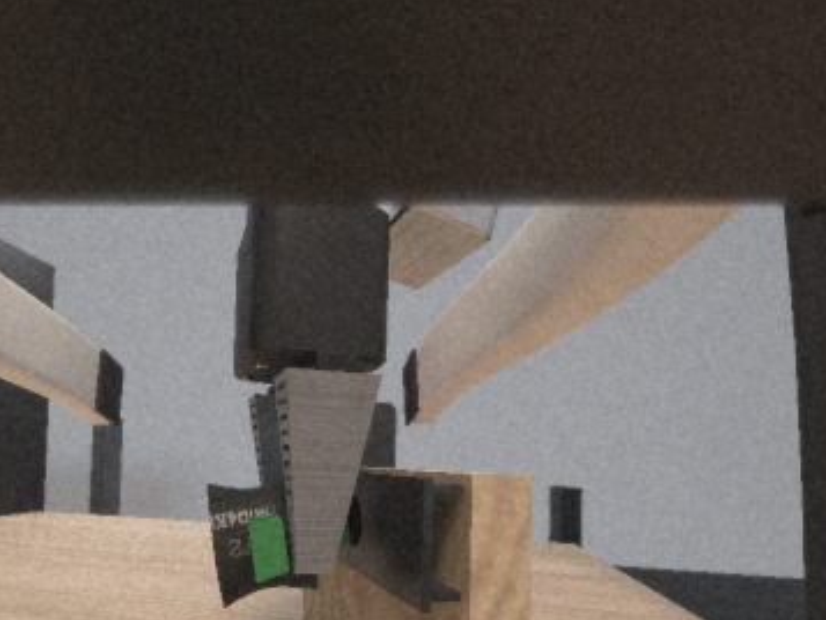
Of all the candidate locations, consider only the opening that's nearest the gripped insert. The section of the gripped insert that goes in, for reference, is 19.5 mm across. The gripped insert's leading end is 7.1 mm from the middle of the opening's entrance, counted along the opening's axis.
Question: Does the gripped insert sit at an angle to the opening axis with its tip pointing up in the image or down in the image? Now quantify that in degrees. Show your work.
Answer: Tip at (343, 523)
50 mm back along its center line: (217, 544)
If it were straight, that would be at (216, 523)
The difference has a component of 21.3 px down in the image
At about 2.68 px/mm, that's 21.3 / 2.68 = 7.9 mm
Its back end leans asin(7.9 / 50) = 9° that way, so its tip points up in the image
So: Up, 9°
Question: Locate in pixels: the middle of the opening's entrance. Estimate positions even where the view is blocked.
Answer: (353, 520)
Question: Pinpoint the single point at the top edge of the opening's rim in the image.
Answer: (352, 493)
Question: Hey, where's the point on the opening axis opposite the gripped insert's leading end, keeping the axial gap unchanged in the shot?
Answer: (336, 520)
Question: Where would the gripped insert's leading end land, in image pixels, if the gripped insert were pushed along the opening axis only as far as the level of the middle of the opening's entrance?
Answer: (360, 523)
